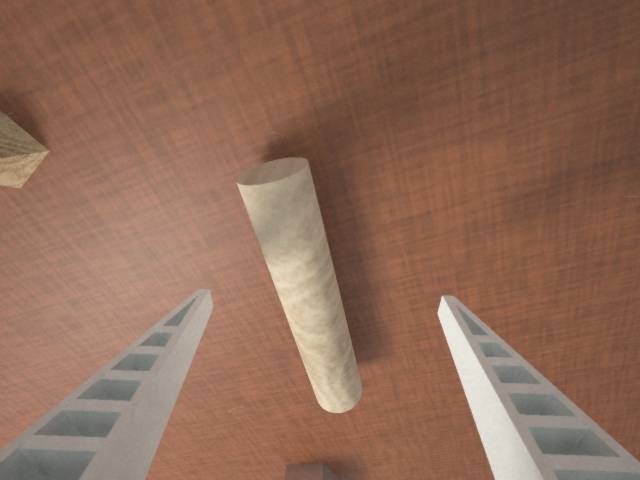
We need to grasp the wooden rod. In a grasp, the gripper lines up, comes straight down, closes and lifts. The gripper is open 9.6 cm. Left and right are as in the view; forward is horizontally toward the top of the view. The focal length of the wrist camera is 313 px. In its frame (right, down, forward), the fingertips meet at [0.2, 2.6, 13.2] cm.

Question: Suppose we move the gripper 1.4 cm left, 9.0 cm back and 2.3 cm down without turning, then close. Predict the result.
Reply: It's held firmly, and lifts cleanly.

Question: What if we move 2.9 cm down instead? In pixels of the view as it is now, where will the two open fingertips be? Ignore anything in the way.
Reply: [230, 259] and [422, 264]

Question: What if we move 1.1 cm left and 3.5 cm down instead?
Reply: [212, 252] and [397, 257]

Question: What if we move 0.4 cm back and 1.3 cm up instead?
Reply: [202, 326] and [447, 334]

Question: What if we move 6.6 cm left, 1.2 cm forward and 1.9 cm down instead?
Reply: [78, 247] and [285, 253]

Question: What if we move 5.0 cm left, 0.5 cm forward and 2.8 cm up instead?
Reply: [39, 338] and [318, 347]

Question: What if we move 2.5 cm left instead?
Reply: [153, 296] and [379, 303]
